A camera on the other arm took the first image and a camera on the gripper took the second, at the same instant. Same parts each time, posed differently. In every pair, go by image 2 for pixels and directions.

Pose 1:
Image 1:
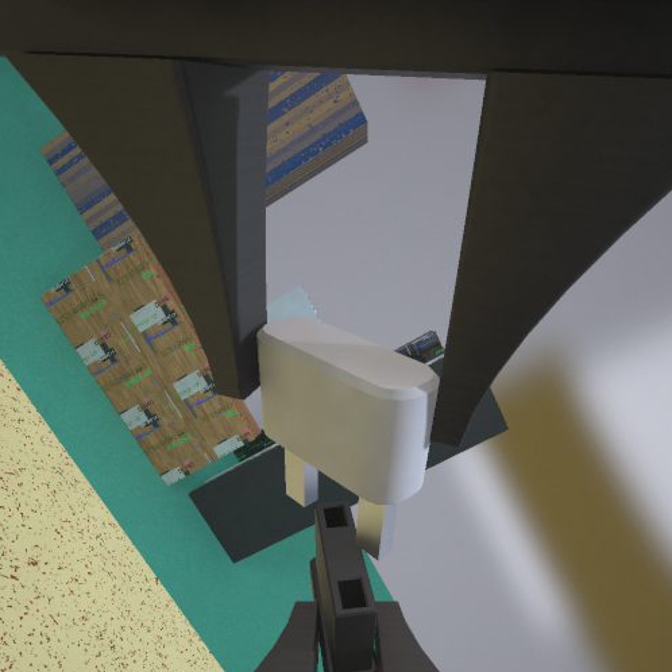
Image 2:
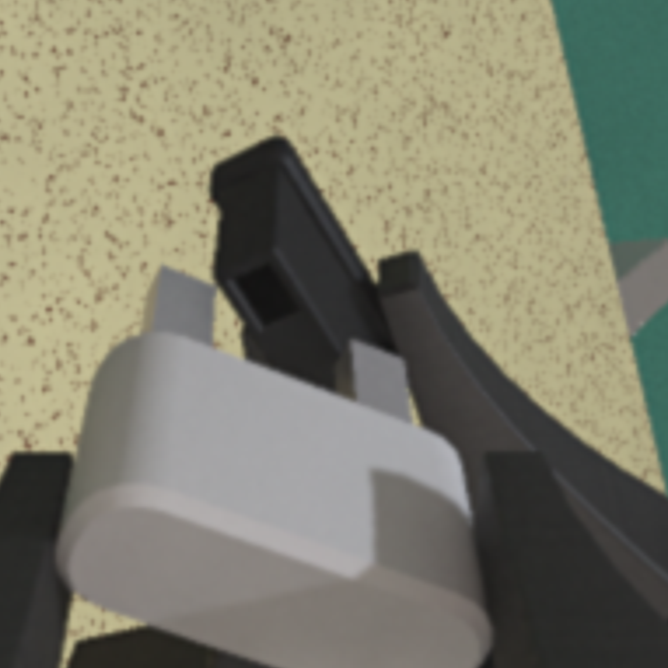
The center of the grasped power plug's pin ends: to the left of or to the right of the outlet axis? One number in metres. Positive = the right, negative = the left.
-0.0041

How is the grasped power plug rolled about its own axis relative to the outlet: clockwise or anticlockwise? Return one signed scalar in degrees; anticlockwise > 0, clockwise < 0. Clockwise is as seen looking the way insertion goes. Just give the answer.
+36

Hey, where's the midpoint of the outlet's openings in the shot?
[314, 372]

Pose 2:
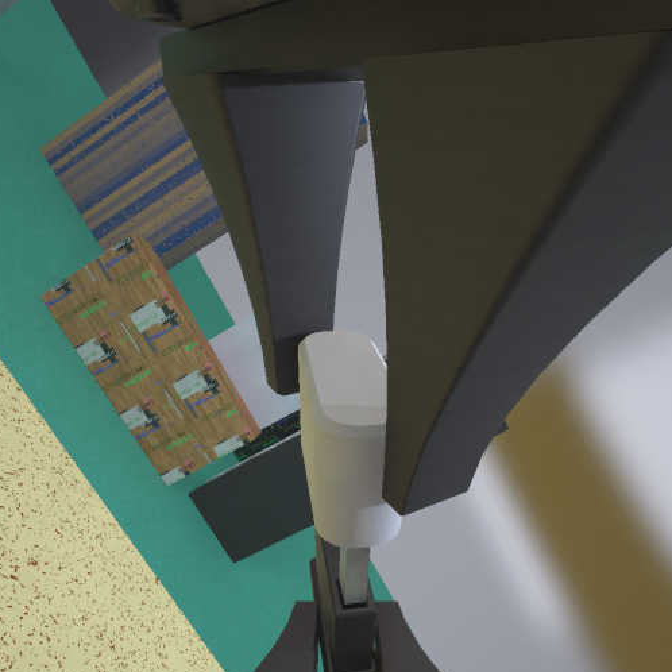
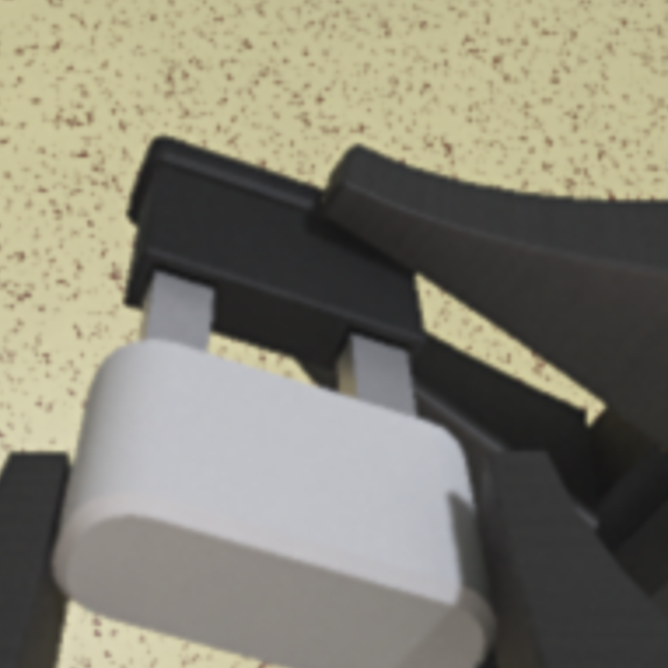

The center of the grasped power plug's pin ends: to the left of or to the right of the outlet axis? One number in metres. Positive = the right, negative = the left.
0.0000

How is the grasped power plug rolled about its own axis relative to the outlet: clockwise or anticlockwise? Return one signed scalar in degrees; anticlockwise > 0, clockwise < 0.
0

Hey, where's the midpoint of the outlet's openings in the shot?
[276, 323]
